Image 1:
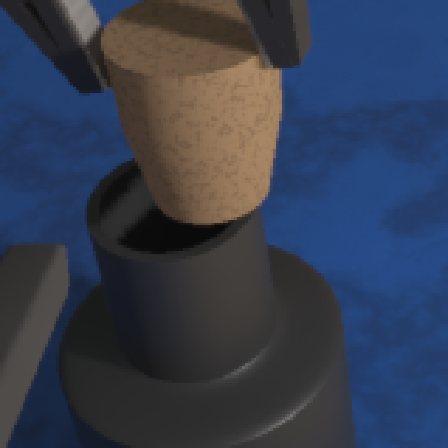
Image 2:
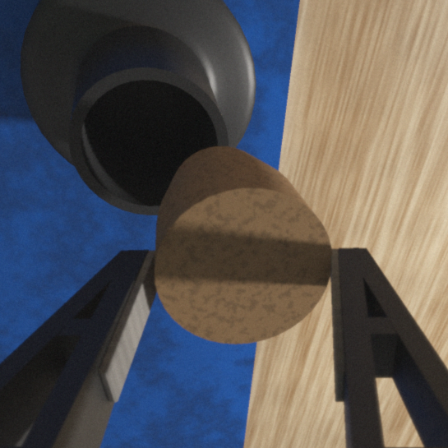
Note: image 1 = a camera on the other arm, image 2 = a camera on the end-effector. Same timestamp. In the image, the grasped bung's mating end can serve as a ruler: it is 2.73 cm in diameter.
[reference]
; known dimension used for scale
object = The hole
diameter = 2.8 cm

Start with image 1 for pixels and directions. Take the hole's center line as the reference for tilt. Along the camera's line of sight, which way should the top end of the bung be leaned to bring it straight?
Toward the camera

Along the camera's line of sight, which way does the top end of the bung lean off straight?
Away from the camera

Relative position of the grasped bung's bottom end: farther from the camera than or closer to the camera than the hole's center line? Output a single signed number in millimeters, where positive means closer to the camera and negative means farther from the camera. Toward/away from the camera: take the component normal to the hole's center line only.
12

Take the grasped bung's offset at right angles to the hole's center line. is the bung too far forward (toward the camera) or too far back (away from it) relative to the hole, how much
too far forward, 12 mm

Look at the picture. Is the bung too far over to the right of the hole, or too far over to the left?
right

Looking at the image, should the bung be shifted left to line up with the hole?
Yes

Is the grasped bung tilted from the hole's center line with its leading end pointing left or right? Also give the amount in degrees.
2° left

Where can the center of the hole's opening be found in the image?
(172, 201)

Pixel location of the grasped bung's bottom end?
(212, 187)

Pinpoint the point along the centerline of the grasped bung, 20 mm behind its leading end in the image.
(198, 92)

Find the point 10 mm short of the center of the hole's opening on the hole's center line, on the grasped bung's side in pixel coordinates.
(163, 160)

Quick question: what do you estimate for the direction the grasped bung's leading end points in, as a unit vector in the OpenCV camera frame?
[0.05, 0.83, 0.56]

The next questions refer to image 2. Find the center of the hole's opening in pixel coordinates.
(151, 147)

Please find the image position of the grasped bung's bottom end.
(221, 194)

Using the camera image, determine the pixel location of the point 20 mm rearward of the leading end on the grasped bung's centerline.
(235, 238)

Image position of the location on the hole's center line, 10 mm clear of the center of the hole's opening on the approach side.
(153, 168)

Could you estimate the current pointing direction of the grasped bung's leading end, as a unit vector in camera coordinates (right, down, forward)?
[-0.24, -0.54, 0.81]

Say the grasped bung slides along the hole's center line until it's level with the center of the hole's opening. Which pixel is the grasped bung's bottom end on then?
(213, 170)

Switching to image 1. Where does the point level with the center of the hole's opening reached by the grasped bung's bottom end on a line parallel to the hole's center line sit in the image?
(220, 235)
